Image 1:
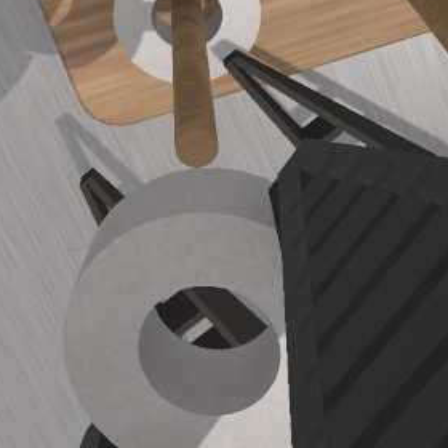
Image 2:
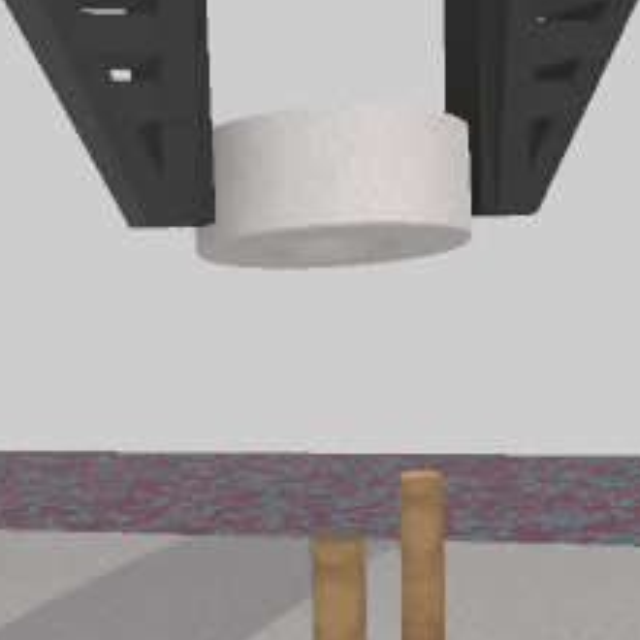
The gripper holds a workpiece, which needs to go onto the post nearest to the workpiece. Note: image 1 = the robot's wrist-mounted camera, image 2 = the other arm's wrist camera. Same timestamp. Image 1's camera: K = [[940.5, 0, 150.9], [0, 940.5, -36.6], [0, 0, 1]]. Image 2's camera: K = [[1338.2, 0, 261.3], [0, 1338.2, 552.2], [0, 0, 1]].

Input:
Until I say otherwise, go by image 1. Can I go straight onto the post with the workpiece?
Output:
No. Tilt the workpiece's rear end 6° right and 7° away from the camera, pivoting on its leading end. Then push it straight on.
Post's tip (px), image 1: (196, 148)
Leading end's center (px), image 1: (214, 291)
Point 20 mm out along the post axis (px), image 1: (202, 228)
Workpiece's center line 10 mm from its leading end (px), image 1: (209, 344)
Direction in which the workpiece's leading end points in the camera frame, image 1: [0.12, -0.18, 0.98]
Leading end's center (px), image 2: (333, 249)
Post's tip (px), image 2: (337, 537)
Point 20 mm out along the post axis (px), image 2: (333, 357)
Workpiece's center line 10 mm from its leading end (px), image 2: (329, 152)
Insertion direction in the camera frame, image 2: [0.04, 0.97, 0.23]
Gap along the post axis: 31.4 mm
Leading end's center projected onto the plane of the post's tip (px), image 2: (340, 539)
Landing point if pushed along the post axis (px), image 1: (202, 152)
